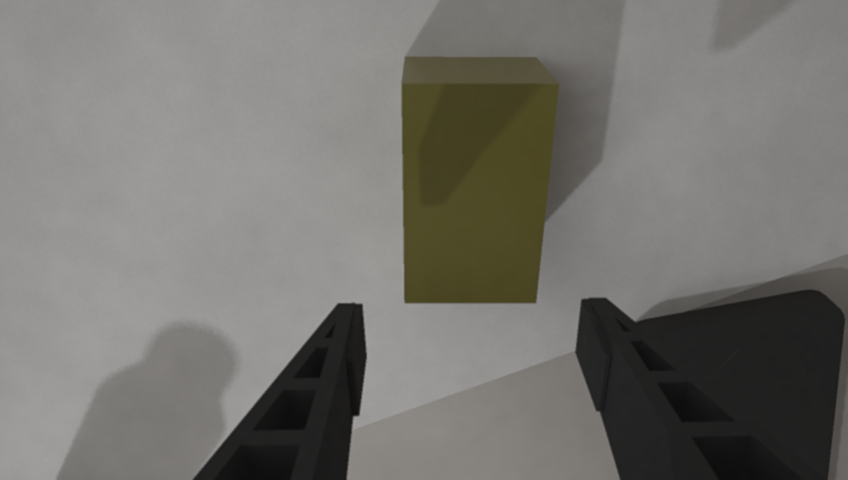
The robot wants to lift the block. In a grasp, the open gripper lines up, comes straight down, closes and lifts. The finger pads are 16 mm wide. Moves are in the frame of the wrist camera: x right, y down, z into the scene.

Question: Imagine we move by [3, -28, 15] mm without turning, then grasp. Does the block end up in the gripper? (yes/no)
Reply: no

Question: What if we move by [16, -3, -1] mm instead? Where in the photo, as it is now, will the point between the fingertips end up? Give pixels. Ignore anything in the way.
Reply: [534, 314]

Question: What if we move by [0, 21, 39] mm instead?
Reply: [461, 377]
